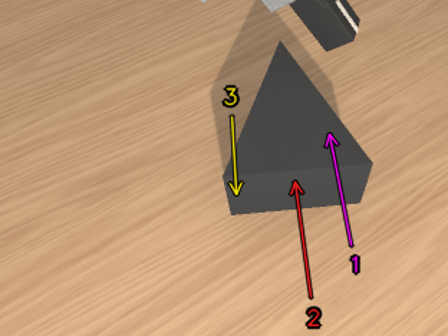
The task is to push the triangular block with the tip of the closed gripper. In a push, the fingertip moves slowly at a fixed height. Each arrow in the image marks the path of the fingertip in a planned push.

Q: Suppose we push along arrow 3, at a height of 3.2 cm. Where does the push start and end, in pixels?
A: From [231, 116] to [236, 194]

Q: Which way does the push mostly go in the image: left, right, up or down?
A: down

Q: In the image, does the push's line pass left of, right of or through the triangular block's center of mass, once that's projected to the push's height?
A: Left of it

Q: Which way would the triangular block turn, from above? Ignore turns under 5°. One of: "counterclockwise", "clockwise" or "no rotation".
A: counterclockwise
